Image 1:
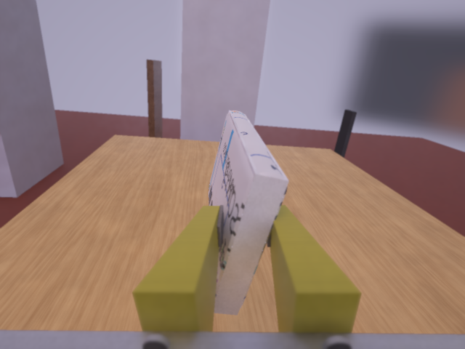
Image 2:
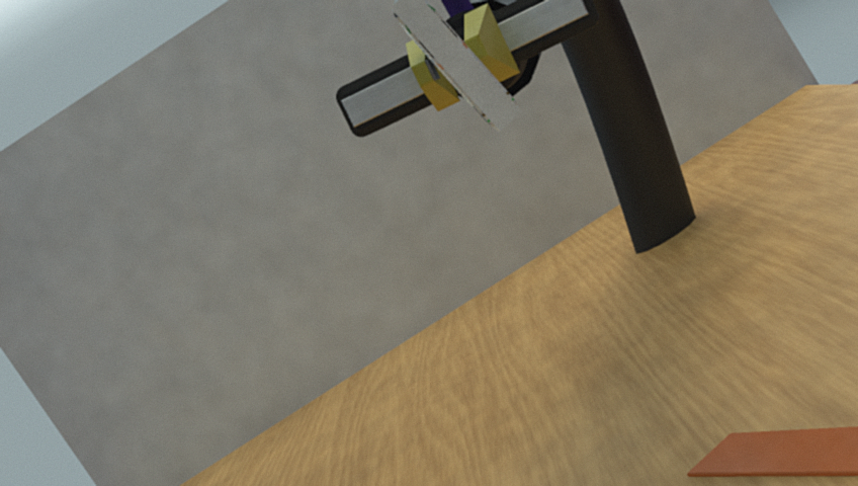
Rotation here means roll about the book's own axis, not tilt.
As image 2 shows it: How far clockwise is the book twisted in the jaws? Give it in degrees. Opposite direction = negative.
-16
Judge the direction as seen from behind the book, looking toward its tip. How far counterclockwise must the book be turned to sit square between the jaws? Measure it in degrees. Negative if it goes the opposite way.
16
